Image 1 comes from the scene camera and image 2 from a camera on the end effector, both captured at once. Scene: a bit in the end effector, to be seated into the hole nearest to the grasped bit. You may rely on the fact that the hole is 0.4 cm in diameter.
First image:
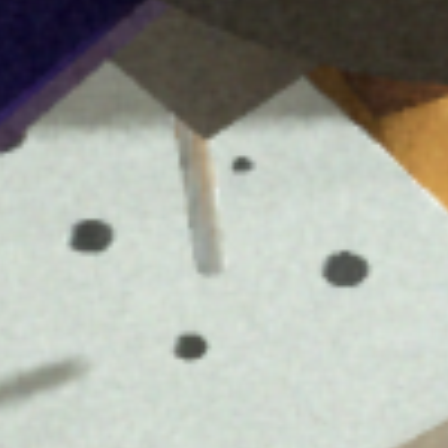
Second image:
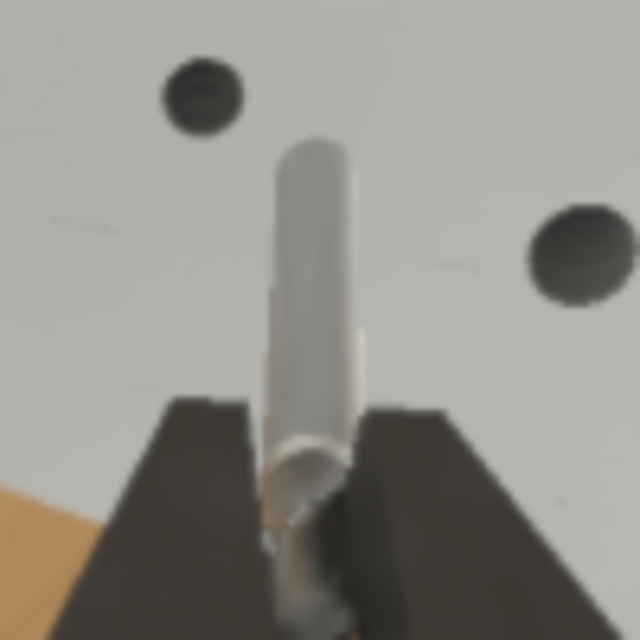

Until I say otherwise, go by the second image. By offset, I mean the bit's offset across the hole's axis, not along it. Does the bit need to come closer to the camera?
Yes.
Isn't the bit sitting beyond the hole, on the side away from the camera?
Yes
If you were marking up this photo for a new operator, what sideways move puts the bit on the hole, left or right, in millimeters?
Left, 4.4 mm
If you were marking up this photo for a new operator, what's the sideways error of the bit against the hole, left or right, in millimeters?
Right, 4.4 mm
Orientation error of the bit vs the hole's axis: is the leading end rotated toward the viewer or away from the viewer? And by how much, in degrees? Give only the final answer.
2° away
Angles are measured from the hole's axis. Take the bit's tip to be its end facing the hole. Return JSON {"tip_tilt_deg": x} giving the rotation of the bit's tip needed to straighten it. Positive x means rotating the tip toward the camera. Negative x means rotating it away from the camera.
{"tip_tilt_deg": 2}
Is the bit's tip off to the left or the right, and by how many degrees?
The right, 6°
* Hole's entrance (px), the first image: (189, 346)
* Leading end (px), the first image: (211, 265)
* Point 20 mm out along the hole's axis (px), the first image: (183, 216)
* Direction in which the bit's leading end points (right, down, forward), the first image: [0.06, 0.61, 0.79]
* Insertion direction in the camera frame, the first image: [0.00, 0.68, 0.74]
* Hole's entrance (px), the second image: (202, 98)
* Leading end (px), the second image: (316, 173)
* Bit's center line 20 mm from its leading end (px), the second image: (313, 376)
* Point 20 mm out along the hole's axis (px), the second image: (232, 278)
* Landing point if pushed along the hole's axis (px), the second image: (298, 100)
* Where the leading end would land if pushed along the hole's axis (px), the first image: (213, 321)
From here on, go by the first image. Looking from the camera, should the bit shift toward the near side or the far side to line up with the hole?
Near side
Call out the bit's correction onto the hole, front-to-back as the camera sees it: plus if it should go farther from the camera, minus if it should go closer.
-3.7 mm
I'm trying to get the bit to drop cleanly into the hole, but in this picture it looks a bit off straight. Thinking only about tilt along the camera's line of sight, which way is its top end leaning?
Toward the camera
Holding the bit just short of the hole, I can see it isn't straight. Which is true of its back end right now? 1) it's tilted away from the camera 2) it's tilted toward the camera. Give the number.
2
